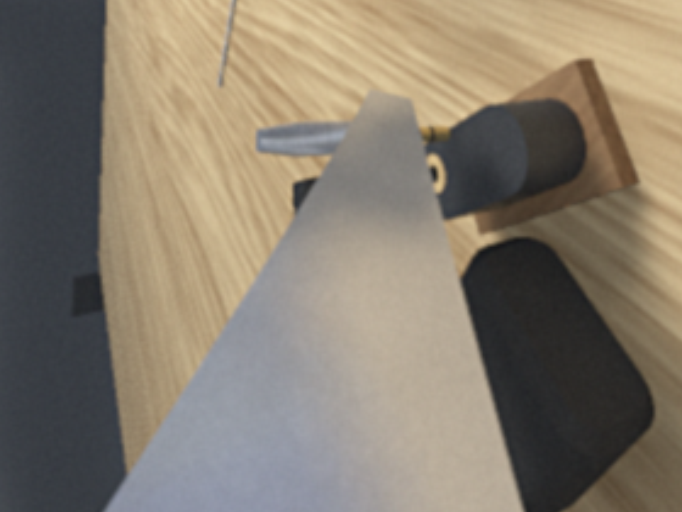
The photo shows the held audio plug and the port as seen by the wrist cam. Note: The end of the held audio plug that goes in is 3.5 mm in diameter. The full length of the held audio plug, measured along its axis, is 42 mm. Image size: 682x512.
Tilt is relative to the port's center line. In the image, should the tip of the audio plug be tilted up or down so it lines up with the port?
up

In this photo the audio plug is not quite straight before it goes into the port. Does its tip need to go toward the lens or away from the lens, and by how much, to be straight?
Away from the lens, 2°

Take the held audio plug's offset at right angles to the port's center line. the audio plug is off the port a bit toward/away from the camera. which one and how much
toward, 8.3 mm

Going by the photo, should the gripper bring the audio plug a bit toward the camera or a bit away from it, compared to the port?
A bit away from the camera, 8.3 mm.

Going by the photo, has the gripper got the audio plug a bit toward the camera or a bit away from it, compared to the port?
A bit toward the camera, 8.3 mm.

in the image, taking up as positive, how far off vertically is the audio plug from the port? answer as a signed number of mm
+8.3 mm

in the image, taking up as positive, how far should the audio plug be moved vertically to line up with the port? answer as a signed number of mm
-8.3 mm

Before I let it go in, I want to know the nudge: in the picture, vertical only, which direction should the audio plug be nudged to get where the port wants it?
Down
